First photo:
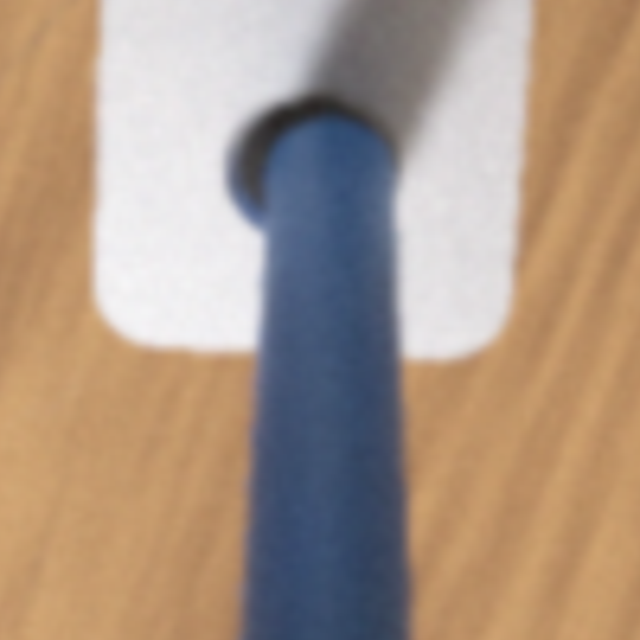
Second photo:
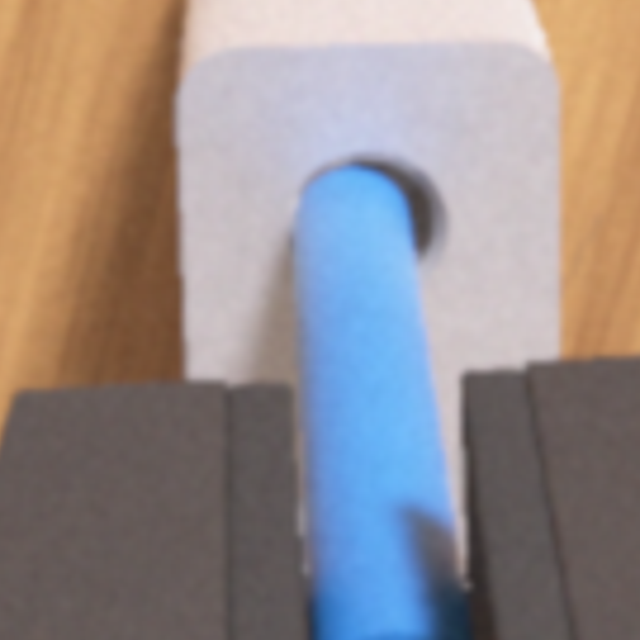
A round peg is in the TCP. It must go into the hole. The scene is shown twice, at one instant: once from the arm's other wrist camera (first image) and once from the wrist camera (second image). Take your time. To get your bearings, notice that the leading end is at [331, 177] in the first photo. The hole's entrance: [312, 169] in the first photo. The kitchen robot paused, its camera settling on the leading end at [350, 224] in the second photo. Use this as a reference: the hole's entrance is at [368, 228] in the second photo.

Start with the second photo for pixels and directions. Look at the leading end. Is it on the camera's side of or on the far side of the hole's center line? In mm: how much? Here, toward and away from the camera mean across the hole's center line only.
camera's side, 0.3 mm

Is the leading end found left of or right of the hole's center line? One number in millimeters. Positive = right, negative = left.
-0.8

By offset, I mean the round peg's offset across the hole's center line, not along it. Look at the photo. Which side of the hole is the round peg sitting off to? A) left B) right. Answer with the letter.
A
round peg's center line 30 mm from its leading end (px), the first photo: [327, 538]
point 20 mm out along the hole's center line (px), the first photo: [306, 390]
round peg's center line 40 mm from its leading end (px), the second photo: [379, 532]
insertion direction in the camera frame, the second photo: [-0.01, -0.35, 0.94]
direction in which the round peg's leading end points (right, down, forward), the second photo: [-0.01, -0.35, 0.94]
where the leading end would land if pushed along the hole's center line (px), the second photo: [350, 223]
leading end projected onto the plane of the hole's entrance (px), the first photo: [331, 175]
